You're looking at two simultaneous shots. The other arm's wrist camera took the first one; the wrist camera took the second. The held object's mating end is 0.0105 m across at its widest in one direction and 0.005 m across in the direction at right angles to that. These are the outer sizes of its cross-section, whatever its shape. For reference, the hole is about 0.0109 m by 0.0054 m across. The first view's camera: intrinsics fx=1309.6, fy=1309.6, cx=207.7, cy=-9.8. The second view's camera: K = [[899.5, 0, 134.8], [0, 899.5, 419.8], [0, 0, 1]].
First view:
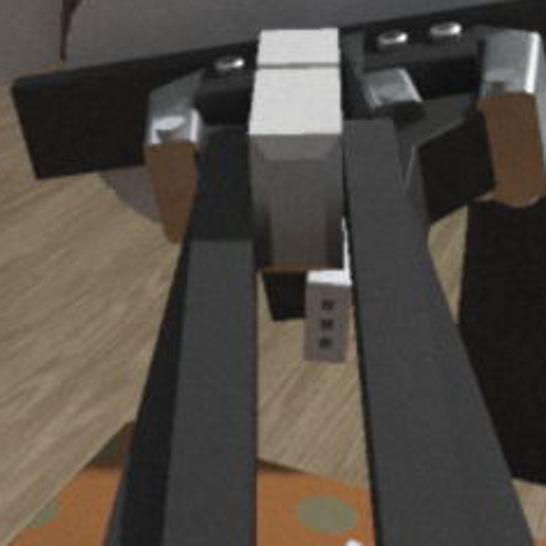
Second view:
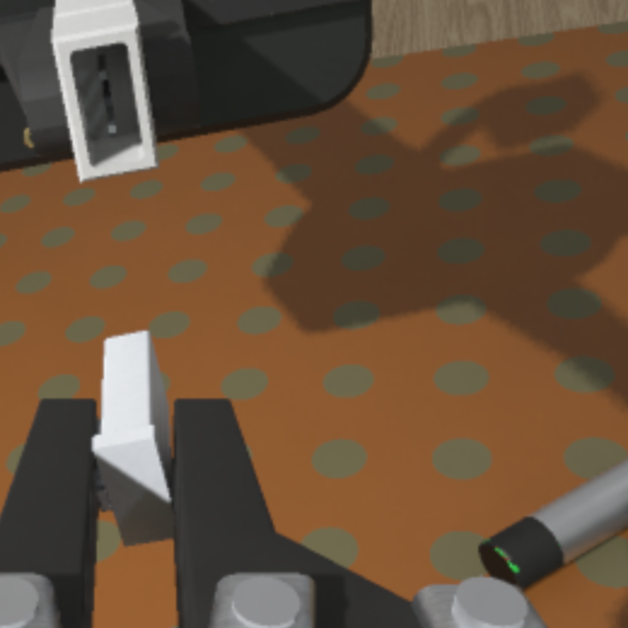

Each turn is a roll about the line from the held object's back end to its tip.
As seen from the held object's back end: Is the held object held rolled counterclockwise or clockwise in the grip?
counterclockwise
